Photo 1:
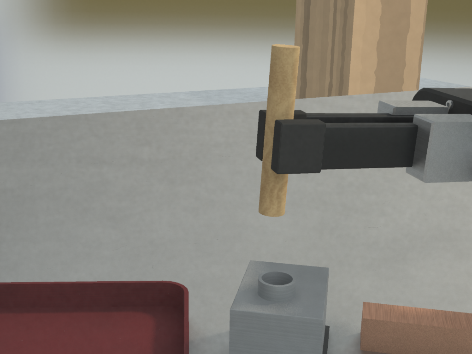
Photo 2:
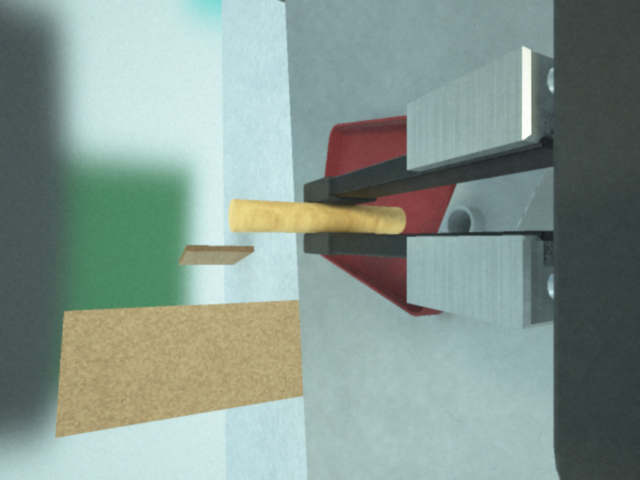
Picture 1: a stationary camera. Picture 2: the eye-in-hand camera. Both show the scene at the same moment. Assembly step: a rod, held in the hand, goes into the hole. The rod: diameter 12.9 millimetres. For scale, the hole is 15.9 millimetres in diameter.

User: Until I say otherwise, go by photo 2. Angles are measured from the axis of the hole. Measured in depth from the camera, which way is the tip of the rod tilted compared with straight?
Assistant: Away from the camera

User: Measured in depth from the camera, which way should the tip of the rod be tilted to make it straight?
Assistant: Toward the camera

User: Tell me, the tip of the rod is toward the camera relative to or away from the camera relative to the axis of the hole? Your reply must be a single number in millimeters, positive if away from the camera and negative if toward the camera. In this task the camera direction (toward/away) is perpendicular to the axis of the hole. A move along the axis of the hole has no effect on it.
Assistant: 4

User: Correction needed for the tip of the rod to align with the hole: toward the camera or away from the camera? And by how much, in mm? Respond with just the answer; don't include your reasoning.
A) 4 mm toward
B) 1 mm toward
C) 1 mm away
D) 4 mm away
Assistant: A
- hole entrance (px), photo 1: [277, 278]
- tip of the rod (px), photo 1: [271, 212]
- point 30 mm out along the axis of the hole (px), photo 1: [279, 222]
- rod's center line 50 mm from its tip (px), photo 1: [280, 111]
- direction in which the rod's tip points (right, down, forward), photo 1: [-0.06, 0.95, 0.29]
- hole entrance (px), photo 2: [458, 224]
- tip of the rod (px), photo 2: [397, 220]
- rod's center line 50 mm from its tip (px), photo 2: [303, 217]
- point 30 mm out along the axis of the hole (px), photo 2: [412, 221]
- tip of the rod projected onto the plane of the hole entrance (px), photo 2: [452, 223]
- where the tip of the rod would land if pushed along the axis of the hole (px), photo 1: [268, 278]

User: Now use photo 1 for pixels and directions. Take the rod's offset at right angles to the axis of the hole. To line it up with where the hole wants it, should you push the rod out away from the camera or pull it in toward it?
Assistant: Push out

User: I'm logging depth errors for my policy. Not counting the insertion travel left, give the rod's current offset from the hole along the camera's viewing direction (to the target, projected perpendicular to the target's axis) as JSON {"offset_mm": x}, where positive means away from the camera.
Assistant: {"offset_mm": -1}
